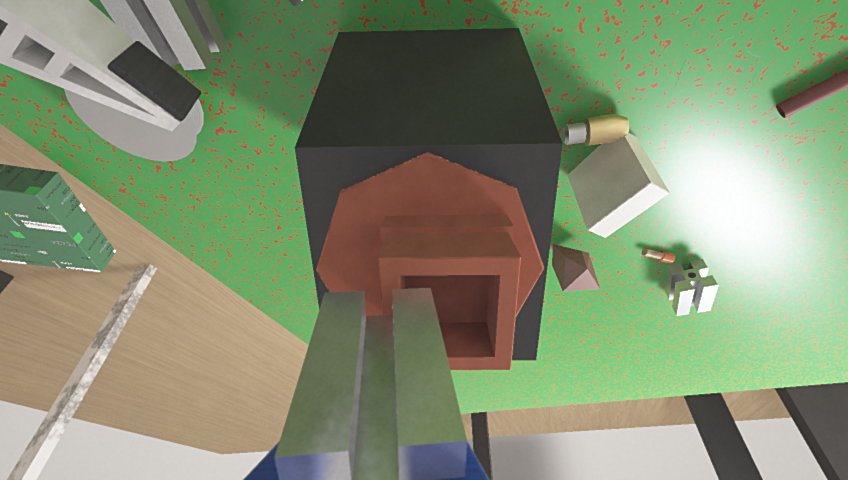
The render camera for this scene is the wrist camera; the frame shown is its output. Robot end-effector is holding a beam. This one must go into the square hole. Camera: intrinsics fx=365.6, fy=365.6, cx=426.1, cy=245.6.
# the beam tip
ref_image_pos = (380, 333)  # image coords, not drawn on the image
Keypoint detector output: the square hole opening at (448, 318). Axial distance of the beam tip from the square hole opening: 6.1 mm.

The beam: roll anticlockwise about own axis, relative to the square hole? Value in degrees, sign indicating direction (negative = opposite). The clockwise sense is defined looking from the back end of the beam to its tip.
-1

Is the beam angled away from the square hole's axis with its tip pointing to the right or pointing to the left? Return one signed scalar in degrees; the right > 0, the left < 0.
-7

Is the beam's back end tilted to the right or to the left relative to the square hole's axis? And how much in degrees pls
right, 7°

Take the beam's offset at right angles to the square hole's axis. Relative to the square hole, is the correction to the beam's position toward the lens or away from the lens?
Toward the lens

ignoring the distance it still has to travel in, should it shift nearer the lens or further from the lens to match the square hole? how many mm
nearer the lens, 3 mm

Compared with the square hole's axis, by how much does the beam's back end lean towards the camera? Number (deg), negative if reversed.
1

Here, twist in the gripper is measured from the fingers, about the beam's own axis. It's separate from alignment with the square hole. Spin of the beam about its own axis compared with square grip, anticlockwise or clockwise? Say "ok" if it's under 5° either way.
ok

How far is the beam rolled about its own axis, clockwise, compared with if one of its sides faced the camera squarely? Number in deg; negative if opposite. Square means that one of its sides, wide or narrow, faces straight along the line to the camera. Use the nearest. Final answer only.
-3

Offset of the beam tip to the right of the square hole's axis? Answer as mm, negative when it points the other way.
-21

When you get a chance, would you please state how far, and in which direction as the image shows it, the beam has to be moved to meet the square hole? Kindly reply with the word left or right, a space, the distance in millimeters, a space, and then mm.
right 21 mm

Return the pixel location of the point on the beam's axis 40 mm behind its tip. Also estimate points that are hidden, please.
(378, 453)

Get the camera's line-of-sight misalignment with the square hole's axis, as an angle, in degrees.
34°

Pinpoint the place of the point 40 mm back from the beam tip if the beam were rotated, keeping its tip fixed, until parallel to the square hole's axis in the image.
(354, 455)

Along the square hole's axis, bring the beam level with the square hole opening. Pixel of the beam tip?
(383, 322)

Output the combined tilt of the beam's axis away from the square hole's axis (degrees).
7°

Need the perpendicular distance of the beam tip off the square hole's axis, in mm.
21 mm
